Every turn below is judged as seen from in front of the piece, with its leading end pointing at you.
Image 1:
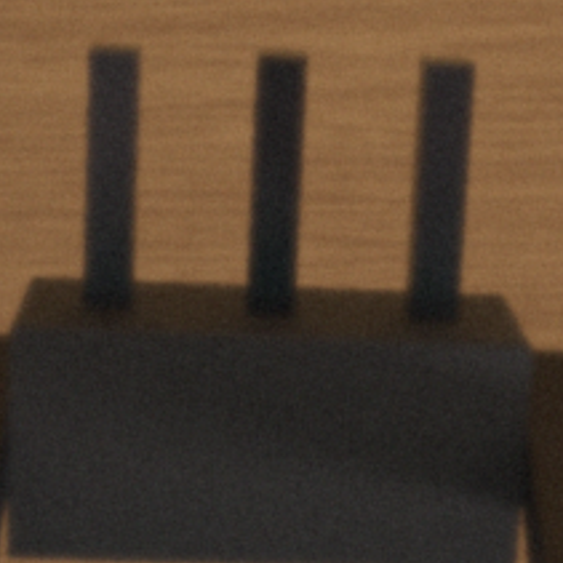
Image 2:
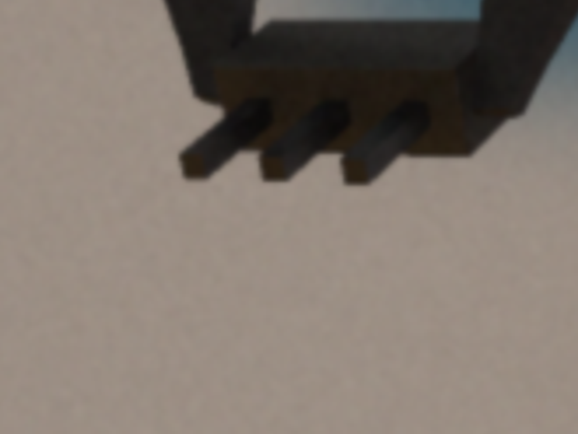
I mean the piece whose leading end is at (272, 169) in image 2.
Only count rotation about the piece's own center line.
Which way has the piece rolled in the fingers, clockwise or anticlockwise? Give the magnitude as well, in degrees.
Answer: 2° anticlockwise
